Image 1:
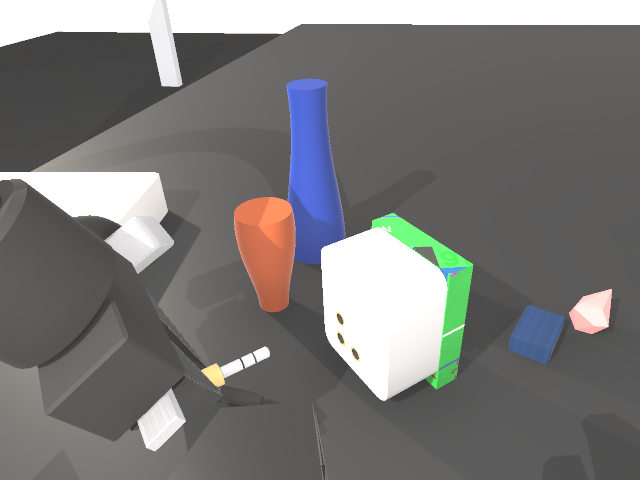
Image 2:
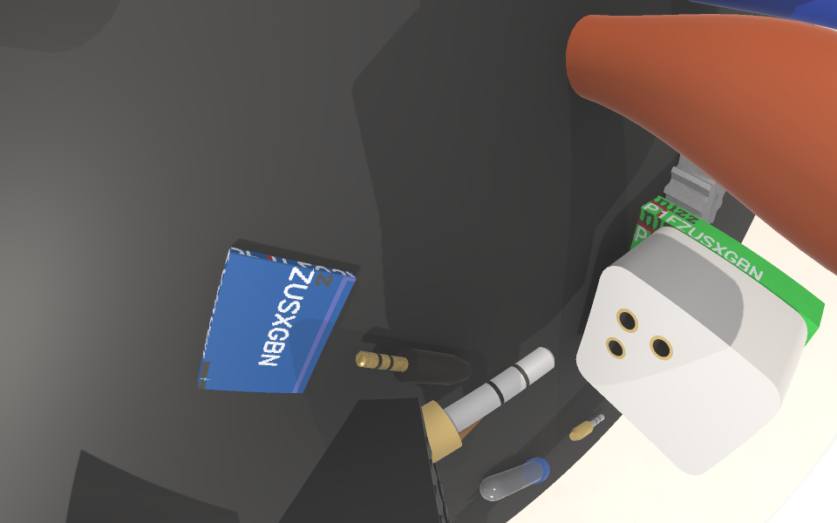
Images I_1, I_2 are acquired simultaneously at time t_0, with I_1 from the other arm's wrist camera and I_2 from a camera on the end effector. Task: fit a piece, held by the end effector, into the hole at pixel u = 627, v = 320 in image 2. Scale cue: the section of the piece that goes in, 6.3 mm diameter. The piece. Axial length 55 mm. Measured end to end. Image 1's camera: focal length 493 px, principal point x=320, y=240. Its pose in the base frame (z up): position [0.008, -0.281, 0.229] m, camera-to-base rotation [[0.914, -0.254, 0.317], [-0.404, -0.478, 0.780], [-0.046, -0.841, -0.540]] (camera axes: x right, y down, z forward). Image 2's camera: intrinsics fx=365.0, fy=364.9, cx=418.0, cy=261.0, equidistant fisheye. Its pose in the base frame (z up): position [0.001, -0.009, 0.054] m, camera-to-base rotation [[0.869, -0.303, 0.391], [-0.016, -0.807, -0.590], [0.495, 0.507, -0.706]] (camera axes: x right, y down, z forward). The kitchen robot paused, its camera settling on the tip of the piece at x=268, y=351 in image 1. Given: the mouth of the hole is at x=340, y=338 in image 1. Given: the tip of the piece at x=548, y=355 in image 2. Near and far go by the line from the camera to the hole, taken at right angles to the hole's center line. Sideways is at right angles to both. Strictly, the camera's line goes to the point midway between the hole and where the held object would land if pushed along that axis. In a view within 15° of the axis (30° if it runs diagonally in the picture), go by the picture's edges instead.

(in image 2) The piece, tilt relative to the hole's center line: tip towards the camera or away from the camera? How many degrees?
Towards, 1°

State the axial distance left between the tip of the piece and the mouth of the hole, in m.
0.0398 m

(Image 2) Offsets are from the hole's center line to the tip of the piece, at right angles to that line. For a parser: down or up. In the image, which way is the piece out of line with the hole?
up

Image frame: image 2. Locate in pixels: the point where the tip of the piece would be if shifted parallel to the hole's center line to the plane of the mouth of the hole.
x=637, y=285

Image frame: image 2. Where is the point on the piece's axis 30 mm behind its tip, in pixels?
x=446, y=423

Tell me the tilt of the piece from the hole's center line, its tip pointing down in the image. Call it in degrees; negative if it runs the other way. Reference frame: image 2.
0

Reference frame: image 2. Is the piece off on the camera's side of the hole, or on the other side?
the camera's side

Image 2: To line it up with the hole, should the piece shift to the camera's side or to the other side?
the other side

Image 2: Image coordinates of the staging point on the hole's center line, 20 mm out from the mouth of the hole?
x=589, y=353

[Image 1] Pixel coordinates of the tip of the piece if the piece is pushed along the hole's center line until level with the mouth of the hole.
x=326, y=324

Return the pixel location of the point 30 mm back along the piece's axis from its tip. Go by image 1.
x=220, y=373

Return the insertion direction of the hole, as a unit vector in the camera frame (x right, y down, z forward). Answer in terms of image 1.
[0.85, -0.31, 0.41]

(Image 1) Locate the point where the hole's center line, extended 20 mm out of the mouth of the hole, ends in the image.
x=311, y=352

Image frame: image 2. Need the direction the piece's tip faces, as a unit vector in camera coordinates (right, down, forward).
[0.86, -0.42, 0.30]
